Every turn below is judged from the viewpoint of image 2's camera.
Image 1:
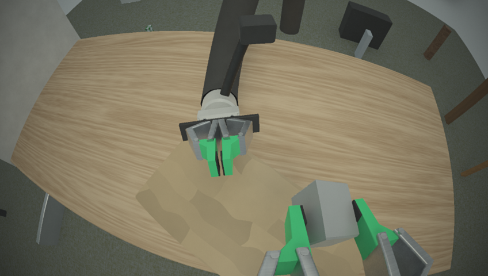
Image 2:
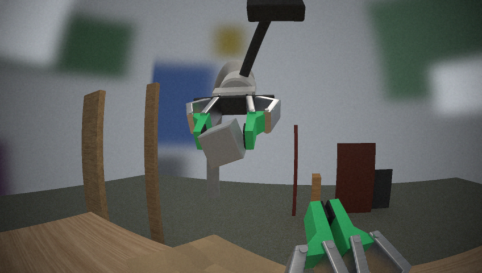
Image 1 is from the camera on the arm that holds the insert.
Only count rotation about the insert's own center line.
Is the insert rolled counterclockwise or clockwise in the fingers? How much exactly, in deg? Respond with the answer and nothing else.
counterclockwise, 20 deg
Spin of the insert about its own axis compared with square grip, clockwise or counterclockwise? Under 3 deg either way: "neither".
counterclockwise
